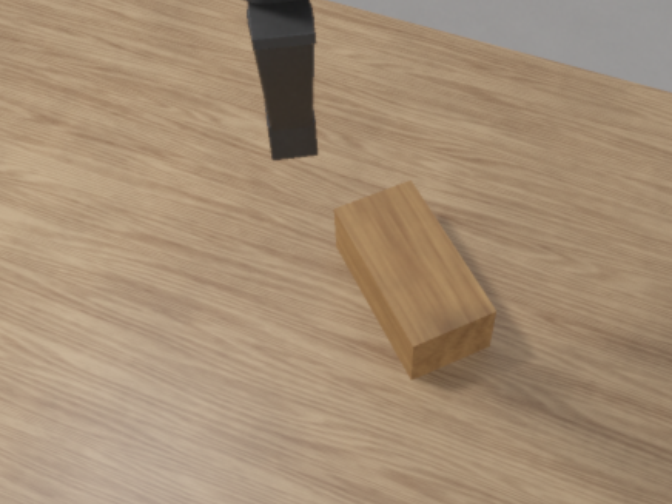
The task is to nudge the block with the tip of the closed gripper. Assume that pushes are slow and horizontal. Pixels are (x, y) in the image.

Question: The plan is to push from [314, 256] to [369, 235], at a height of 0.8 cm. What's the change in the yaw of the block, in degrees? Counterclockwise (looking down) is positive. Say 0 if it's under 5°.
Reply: -23
